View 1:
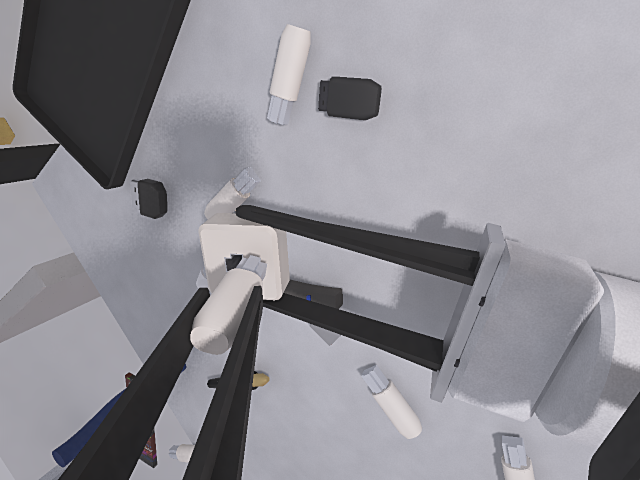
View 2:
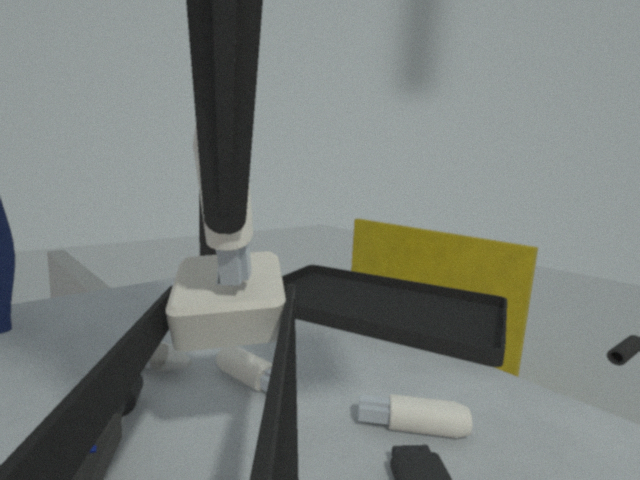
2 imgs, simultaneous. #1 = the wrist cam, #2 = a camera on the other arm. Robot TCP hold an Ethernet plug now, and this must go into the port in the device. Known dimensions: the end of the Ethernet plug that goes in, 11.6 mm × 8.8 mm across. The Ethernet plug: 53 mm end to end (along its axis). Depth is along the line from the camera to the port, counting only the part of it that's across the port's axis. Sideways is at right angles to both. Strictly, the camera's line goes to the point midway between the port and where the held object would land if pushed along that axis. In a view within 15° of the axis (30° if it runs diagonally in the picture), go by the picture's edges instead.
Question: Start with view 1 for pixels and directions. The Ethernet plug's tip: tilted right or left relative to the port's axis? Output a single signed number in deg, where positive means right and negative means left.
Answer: -2
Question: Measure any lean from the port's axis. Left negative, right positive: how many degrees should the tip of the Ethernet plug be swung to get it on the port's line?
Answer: 2°
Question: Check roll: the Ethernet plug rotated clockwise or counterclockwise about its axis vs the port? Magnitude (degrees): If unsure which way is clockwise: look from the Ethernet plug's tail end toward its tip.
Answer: Clockwise, 14 deg
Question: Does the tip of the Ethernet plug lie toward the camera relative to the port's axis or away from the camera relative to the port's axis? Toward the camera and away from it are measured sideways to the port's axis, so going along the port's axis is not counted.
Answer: Toward
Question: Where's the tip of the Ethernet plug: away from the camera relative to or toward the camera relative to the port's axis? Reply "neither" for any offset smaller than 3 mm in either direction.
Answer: Toward
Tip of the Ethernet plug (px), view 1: [254, 266]
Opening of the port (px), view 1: [237, 265]
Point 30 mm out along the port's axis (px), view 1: [210, 299]
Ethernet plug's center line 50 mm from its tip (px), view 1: [212, 335]
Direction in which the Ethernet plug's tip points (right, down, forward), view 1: [0.13, -0.41, 0.90]
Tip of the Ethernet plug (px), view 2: [234, 275]
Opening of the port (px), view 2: [227, 274]
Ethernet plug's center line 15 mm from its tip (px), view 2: [230, 238]
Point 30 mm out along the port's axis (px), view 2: [219, 200]
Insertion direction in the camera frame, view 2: [-0.02, 0.90, 0.45]
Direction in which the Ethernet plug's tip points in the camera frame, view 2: [-0.02, 0.87, 0.49]
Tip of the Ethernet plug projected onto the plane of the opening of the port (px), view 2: [236, 290]
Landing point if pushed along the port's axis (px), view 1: [258, 260]
